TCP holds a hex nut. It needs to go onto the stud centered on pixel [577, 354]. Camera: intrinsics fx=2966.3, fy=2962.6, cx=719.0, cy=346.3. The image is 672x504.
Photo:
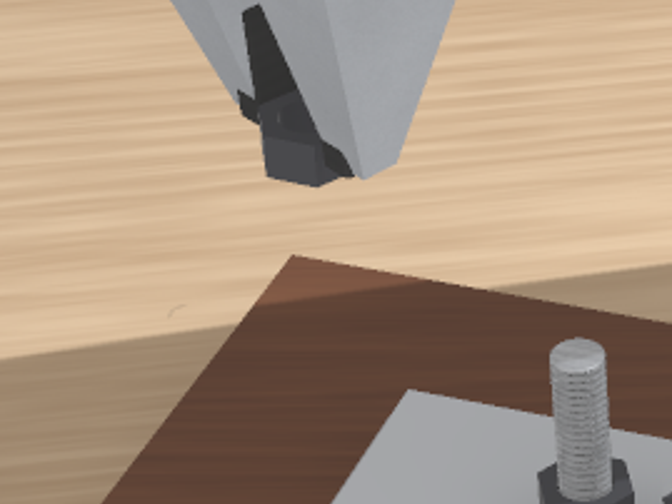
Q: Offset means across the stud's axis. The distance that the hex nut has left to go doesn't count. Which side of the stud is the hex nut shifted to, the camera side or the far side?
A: The far side, 12.6 mm.
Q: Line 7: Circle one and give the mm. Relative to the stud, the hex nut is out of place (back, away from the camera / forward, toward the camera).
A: Back, away from the camera, 12.6 mm
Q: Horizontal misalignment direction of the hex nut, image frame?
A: left
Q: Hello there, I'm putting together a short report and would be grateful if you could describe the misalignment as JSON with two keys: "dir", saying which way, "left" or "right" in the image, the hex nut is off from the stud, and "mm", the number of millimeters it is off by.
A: {"dir": "left", "mm": 41.8}
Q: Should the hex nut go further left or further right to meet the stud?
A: right
